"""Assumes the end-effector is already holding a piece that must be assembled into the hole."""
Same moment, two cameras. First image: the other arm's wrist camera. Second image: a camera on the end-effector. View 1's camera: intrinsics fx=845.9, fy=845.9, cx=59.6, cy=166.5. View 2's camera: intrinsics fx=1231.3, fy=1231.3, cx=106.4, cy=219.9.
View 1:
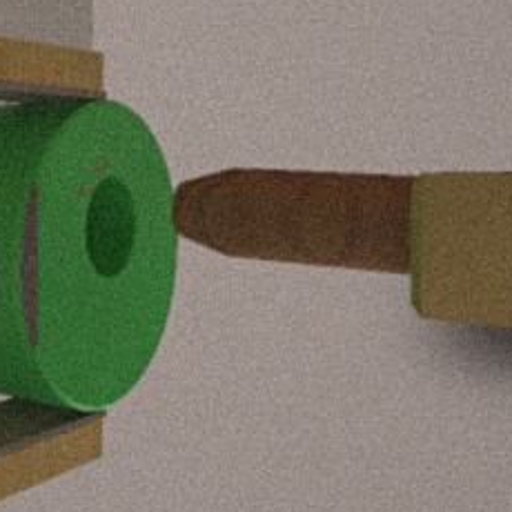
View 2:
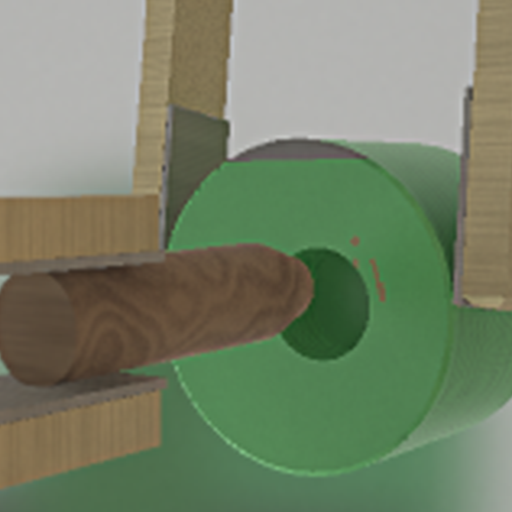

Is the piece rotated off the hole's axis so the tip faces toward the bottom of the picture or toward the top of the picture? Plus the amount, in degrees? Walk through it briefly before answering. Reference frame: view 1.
Tip at [182, 208]
30 mm back along its center line: [341, 220]
If it were straight, that would be at [340, 213]
The difference has a component of 6.0 px toward the bottom of the picture
At about 5.74 px/mm, that's 6.0 / 5.74 = 1.0 mm
Its tail end leans asin(1.0 / 30) = 2° that way, so its tip points toward the top of the picture
Final answer: 2 degrees up
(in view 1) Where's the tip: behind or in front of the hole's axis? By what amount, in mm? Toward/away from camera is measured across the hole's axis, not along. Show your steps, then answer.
View 1: tip at [182, 208], hole at [111, 226]
View 2: tip at [287, 286], hole at [318, 304]
Let g be the gap along the axis, d the offset away from view 1's camera, and s the offset downward in view 1
s ≈ -4.3 mm
In view 1 it looks 13.5 mm out along the axis: 0.87 g + 0.49 d + 0.01 s = 13.5
In view 2 it looks -4.0 mm across the axis (down is positive): 0.97 d - 0.26 s = -4.0
Solving: g = 18.5 mm, d = -5.3 mm
Final answer: 5.3 mm in front
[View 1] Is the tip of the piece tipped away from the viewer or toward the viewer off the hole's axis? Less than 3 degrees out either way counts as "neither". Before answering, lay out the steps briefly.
Tip at [182, 208]
30 mm back along its center line: [341, 220]
If it were straight, that would be at [340, 213]
The difference has a component of 1.3 px away from the viewer
At about 1.52 px/mm, that's 1.3 / 1.52 = 0.9 mm
Its tail end leans asin(0.9 / 30) = 2° that way, so its tip points toward the viewer
Final answer: neither
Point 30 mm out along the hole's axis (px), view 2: [228, 318]
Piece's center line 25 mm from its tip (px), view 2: [199, 300]
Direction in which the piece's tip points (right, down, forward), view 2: [0.67, -0.05, 0.74]
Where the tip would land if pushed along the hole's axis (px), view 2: [340, 279]
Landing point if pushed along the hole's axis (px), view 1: [99, 205]
